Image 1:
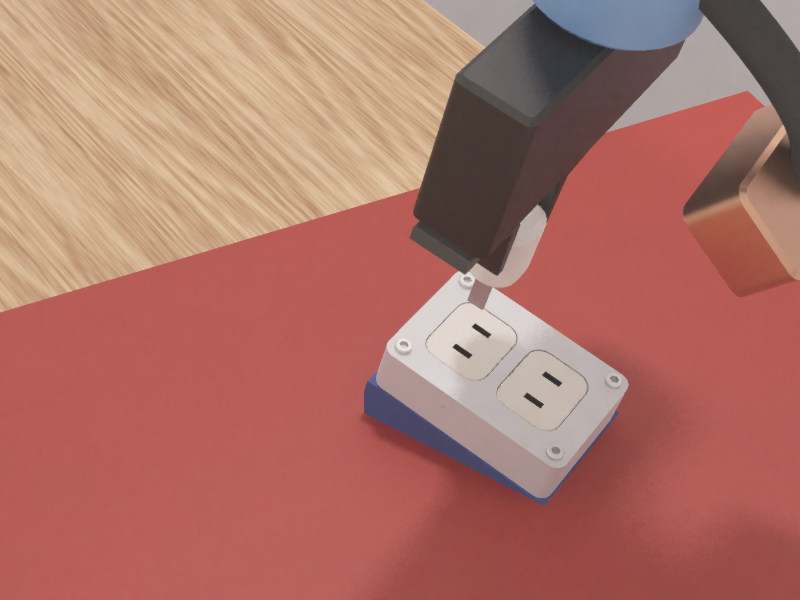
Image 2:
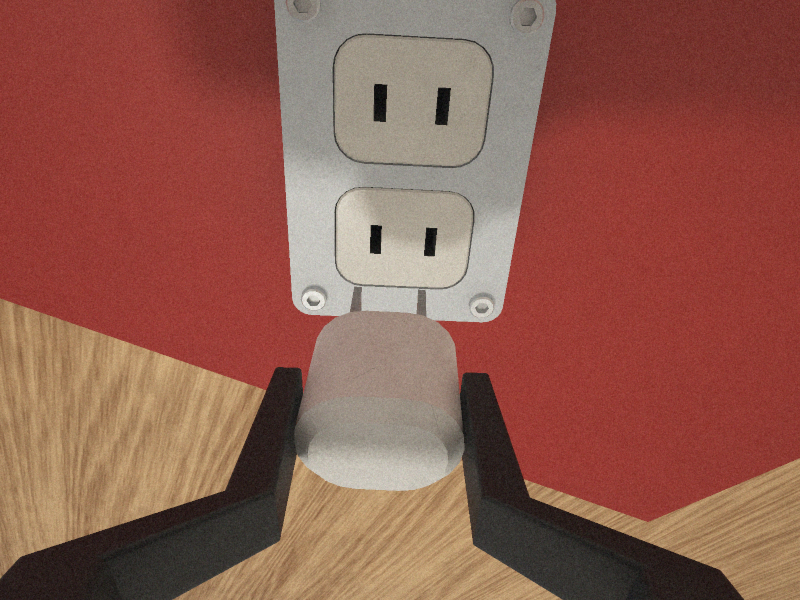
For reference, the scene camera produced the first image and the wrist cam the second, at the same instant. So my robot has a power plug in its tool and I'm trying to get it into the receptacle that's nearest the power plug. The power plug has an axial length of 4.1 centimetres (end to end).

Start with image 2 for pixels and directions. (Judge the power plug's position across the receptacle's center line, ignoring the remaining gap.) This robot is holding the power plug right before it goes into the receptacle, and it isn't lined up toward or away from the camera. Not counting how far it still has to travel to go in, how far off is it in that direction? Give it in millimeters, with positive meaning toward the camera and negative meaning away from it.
-2.5 mm
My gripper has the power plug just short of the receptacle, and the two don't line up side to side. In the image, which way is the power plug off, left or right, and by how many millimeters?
Left, 2.8 mm
